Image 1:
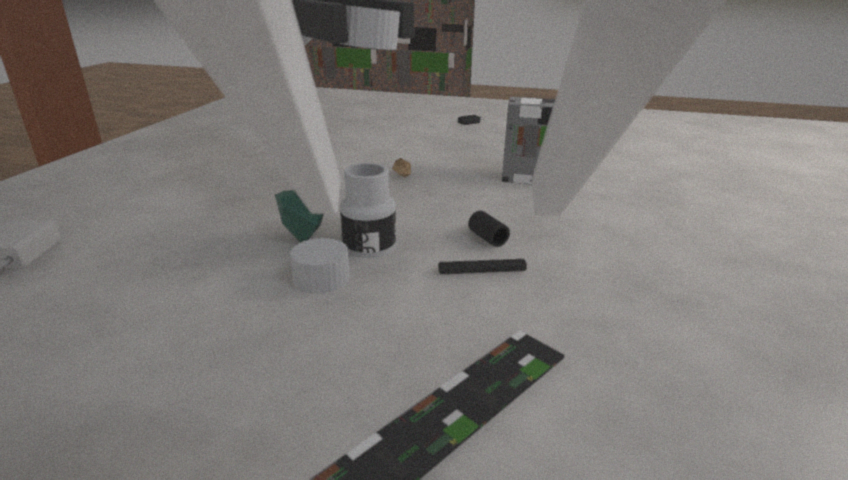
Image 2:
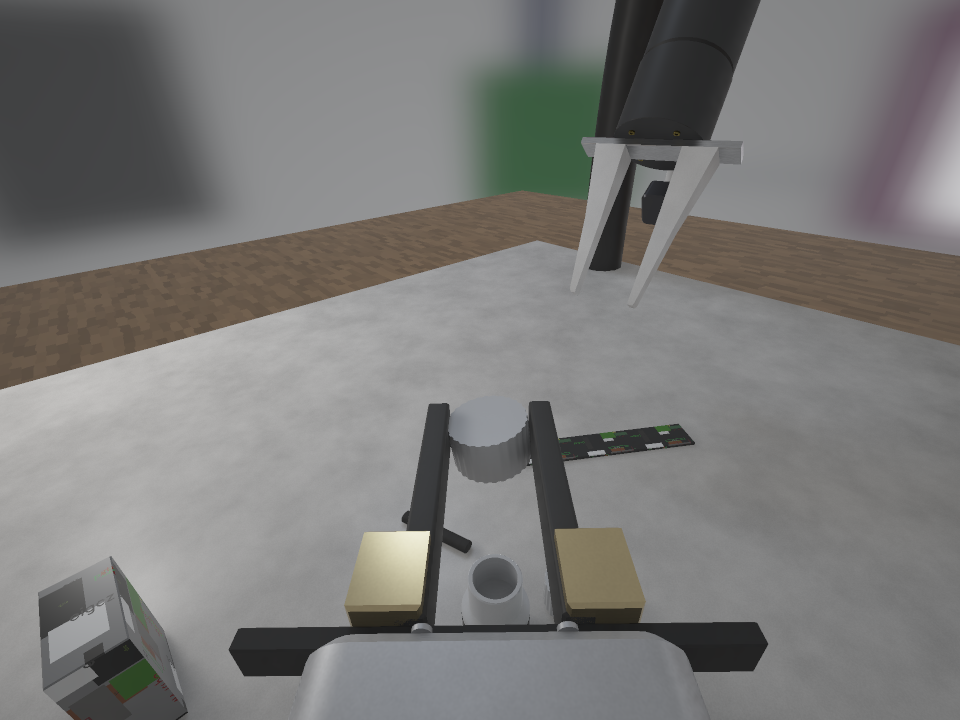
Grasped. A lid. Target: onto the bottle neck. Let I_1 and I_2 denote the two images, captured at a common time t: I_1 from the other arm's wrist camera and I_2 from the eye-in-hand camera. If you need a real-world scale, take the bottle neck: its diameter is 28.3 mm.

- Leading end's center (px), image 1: [366, 45]
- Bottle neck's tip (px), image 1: [366, 169]
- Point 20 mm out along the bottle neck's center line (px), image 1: [364, 139]
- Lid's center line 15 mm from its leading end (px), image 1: [368, 16]
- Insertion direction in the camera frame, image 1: [-0.01, 0.89, 0.46]
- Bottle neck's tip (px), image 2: [495, 577]
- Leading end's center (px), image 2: [493, 454]
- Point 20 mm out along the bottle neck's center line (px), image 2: [494, 552]
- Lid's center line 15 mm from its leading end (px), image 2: [488, 427]
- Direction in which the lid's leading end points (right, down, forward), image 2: [0.16, 0.85, 0.51]
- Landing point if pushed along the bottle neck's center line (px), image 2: [495, 565]
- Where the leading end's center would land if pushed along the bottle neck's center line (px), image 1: [371, 173]

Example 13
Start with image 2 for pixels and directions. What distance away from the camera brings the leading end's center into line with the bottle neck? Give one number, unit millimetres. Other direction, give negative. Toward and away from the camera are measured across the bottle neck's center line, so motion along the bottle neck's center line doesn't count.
-7.1

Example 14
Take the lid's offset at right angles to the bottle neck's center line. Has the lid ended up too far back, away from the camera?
Yes

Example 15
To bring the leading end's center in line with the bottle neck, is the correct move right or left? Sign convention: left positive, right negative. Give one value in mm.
+0.3

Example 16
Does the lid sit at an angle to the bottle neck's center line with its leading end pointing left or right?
Right

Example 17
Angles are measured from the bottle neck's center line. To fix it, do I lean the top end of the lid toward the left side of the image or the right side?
Right side
